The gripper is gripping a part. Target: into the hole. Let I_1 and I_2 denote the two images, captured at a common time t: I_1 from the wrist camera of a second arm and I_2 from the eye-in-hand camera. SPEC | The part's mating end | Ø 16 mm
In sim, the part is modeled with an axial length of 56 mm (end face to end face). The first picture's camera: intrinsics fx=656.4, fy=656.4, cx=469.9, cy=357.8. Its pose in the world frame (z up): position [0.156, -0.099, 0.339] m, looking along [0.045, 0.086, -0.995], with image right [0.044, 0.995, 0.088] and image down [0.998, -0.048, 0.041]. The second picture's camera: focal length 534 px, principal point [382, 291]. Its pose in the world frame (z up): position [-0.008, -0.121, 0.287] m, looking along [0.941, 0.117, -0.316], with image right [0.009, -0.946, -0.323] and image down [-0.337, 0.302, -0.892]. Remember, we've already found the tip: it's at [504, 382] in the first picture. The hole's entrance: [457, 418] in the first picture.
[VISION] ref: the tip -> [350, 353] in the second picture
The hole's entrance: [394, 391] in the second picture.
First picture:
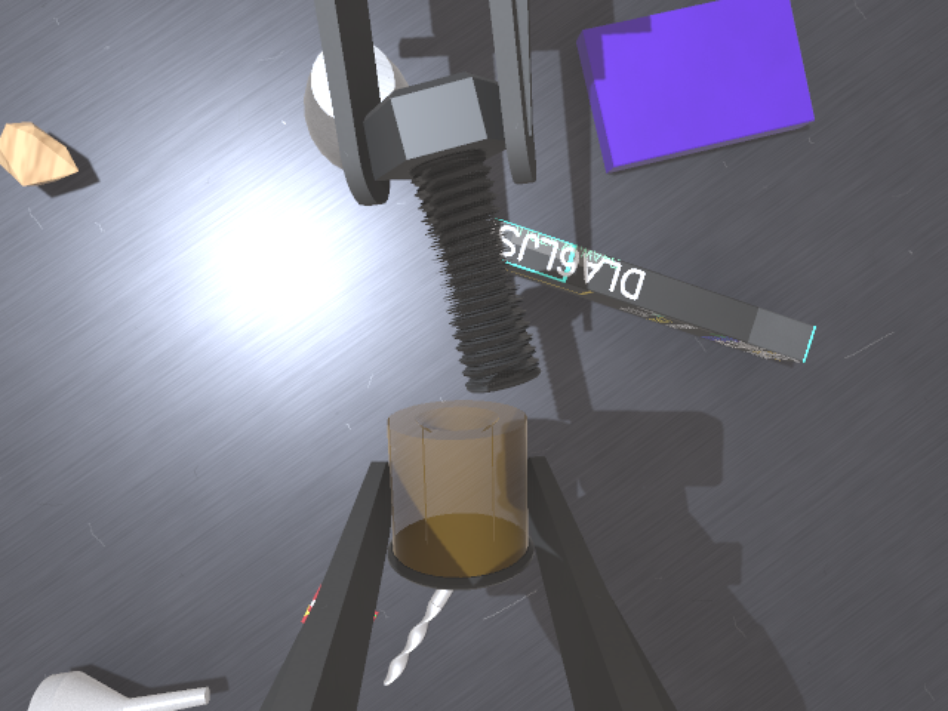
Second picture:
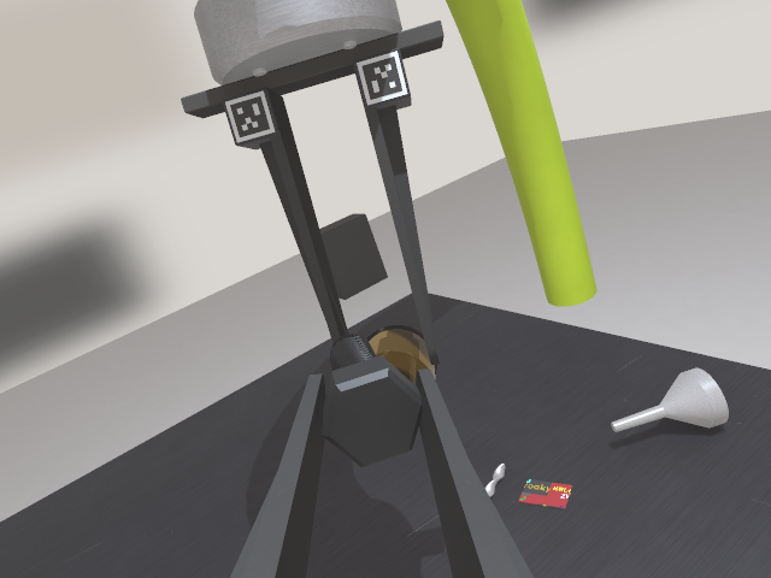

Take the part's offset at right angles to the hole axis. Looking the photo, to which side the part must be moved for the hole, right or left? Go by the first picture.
Left

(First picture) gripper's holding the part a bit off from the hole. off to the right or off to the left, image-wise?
to the right

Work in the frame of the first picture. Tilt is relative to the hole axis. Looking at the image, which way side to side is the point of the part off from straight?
Right

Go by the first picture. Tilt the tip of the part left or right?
Left

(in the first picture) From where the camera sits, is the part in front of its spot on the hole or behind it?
in front

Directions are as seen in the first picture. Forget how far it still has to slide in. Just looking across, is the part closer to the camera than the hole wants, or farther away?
closer

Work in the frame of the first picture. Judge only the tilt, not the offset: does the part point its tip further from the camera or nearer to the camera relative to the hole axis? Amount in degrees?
nearer, 3.1 degrees

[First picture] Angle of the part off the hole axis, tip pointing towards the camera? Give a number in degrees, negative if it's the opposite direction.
3.1
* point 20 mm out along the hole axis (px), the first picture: [454, 335]
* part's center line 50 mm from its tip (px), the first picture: [439, 131]
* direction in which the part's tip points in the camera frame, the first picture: [0.25, 0.96, 0.13]
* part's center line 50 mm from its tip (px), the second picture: [371, 410]
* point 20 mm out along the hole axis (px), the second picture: [391, 413]
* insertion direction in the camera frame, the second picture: [0.07, -0.20, 0.98]
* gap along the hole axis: 13.9 mm
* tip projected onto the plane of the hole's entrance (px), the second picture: [355, 342]
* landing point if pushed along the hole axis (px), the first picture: [505, 448]
